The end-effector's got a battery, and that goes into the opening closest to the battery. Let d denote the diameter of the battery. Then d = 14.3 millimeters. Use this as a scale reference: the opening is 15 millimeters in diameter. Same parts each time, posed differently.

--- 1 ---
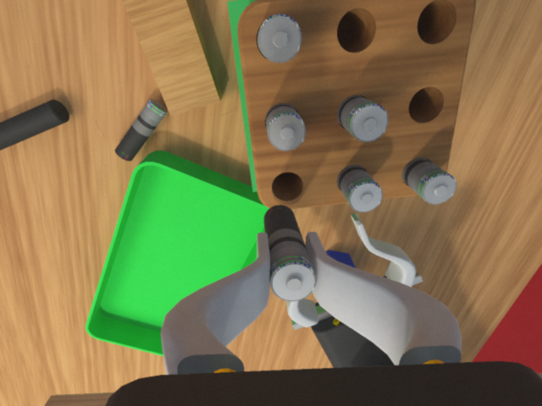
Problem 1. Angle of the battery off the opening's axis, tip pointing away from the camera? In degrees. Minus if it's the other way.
6.9

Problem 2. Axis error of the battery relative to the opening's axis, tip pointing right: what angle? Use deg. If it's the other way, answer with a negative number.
-1.8

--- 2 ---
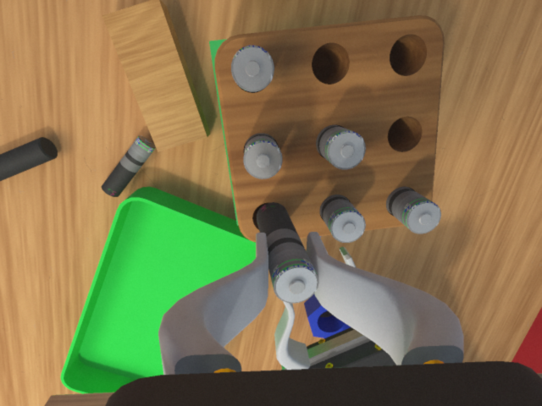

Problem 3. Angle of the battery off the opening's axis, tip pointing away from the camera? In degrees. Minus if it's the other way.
-4.0

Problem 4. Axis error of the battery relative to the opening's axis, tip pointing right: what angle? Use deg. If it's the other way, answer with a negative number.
-4.3

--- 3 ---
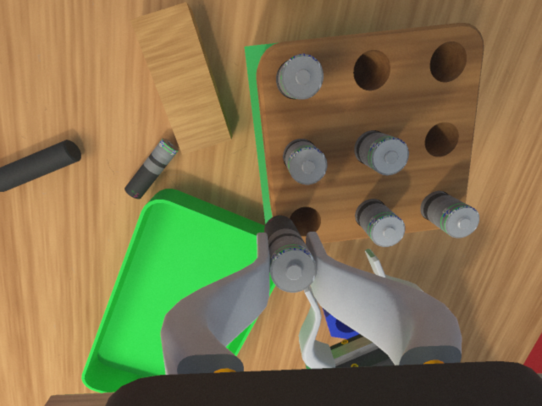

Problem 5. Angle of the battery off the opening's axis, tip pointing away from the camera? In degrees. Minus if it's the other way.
10.2

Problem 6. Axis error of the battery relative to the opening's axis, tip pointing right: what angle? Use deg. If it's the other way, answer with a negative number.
-2.9
